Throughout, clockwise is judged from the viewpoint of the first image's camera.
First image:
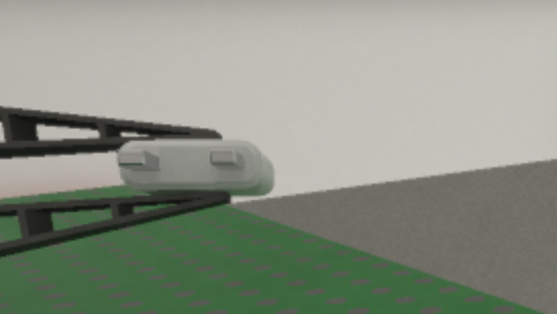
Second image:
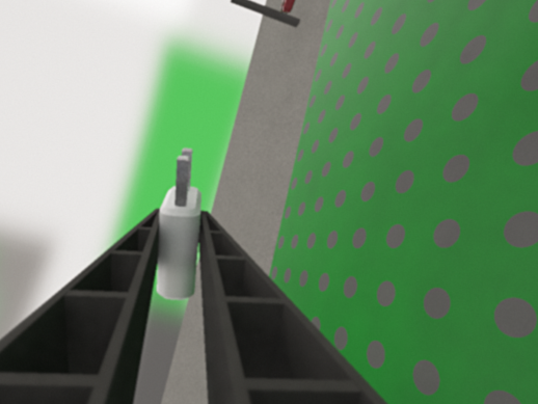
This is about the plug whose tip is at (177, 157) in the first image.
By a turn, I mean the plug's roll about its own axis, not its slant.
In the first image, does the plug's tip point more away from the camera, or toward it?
Toward
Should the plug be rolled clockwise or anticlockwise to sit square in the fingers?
Anticlockwise
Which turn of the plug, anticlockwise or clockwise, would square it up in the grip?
Anticlockwise
